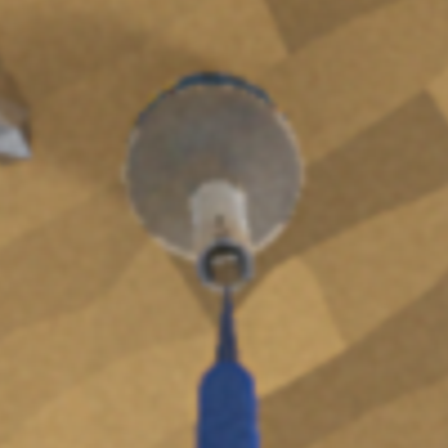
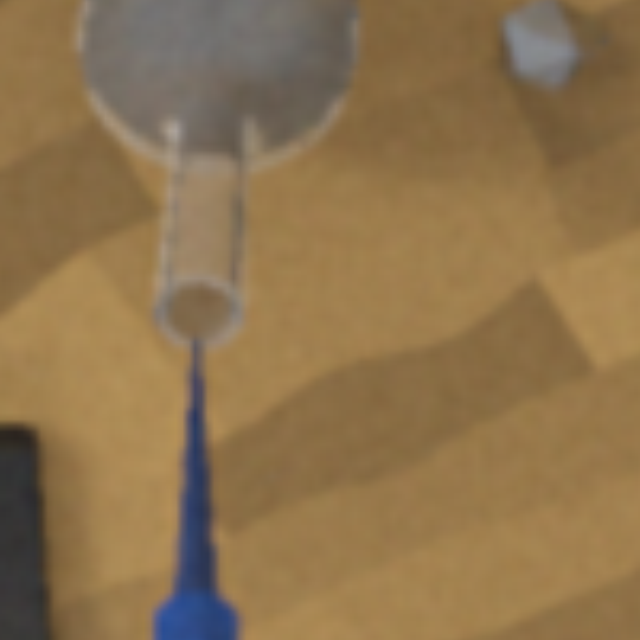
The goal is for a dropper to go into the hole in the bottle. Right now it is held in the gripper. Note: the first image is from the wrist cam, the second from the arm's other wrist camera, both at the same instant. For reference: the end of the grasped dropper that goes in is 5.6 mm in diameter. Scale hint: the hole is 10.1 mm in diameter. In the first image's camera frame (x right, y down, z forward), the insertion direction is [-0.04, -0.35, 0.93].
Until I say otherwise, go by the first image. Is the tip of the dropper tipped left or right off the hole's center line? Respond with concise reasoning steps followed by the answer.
Tip at (227, 287)
50 mm back along its center line: (227, 377)
If it were straight, that would be at (238, 377)
The difference has a component of 11.2 px left
At about 5.89 px/mm, that's 11.2 / 5.89 = 1.9 mm
Its rear end leans asin(1.9 / 50) = 2° that way, so its tip points right
Final answer: Right
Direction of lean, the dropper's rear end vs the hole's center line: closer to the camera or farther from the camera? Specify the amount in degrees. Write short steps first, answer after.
If it were straight, the dropper would be seen about 18° from end-on
It's seen about 18° from end-on
Its rear end leans 18 - 18 = 0°
Final answer: 0 deg
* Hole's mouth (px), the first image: (225, 265)
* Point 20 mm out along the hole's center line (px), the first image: (228, 294)
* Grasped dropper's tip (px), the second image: (196, 343)
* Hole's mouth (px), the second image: (199, 313)
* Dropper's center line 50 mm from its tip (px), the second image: (196, 592)
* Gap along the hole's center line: 10.1 mm
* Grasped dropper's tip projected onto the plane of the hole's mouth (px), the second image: (199, 302)
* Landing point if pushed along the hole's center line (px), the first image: (225, 273)
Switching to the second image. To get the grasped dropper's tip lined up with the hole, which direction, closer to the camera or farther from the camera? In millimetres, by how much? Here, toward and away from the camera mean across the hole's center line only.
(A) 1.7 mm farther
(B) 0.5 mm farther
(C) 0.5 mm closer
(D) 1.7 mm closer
A
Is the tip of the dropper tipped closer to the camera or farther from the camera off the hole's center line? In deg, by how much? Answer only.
0 deg
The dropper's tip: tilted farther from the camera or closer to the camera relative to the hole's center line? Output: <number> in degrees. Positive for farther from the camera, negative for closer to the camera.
0
